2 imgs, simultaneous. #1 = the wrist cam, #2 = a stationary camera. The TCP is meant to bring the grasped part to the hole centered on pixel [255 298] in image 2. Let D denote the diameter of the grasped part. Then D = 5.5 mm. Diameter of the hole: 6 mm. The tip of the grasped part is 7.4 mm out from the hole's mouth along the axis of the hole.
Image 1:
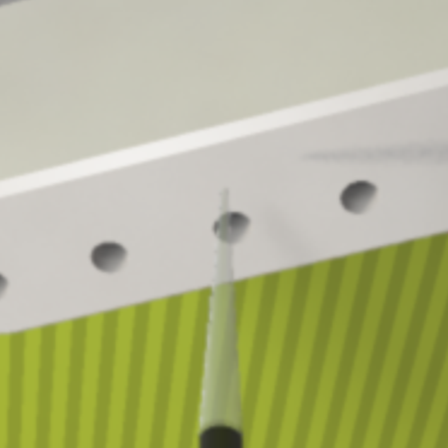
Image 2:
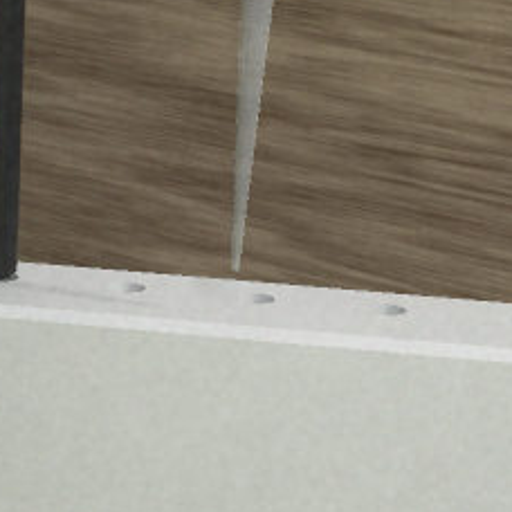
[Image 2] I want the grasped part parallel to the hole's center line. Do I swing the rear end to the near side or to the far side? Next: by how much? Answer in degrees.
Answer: 0°
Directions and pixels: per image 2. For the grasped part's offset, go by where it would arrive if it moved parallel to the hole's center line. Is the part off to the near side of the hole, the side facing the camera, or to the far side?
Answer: near
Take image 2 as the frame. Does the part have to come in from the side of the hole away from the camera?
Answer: No
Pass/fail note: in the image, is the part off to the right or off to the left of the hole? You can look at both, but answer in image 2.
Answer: Off to the left
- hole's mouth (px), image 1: (233, 228)
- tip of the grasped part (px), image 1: (224, 190)
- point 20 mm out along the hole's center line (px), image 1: (235, 314)
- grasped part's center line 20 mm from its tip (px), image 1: (223, 280)
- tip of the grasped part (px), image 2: (234, 269)
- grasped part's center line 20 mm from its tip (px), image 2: (245, 135)
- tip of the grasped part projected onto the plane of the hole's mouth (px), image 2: (232, 318)
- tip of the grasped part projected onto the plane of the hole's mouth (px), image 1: (223, 159)
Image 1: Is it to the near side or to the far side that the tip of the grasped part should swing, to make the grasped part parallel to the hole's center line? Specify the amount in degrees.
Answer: 0°
